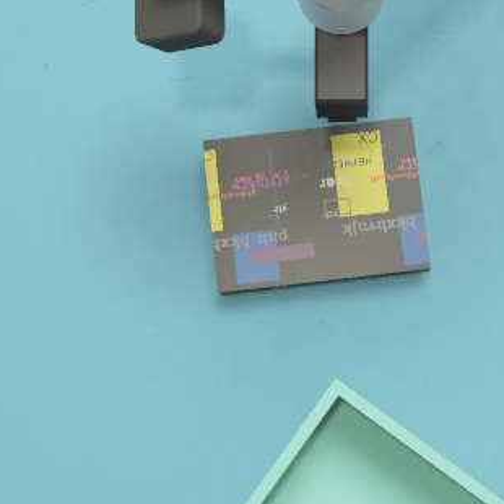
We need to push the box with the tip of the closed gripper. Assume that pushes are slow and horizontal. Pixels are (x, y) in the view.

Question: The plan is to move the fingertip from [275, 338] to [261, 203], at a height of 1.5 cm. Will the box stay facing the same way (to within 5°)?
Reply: No.
